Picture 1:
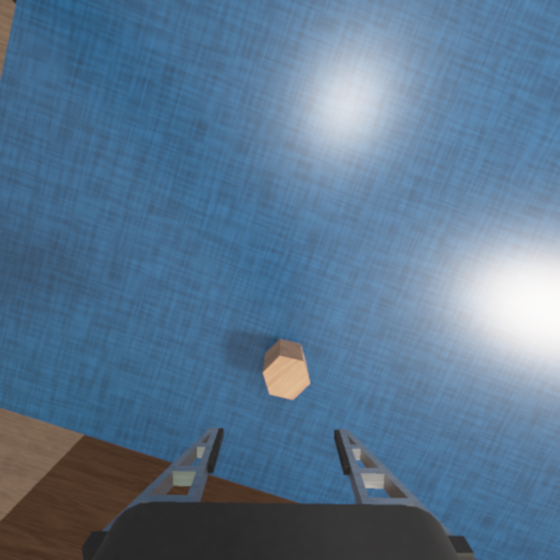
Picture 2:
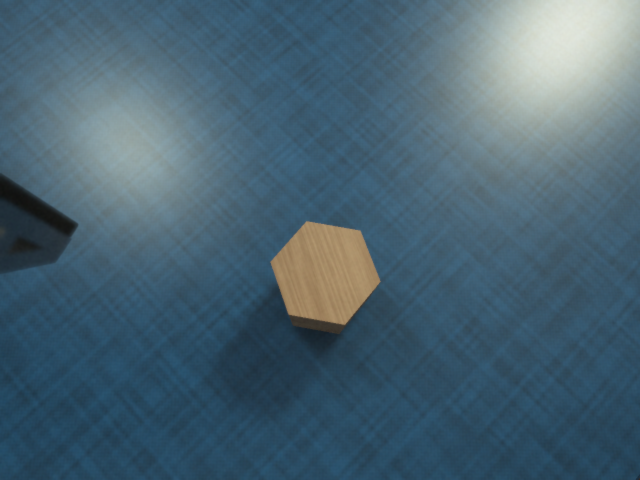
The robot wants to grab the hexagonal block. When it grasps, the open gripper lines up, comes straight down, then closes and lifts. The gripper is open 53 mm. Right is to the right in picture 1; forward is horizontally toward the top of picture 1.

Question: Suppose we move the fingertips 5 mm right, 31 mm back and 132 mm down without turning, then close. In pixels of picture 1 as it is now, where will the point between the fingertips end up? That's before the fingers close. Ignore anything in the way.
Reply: [285, 373]

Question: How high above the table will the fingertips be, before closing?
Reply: 32 mm

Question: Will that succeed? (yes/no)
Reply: yes
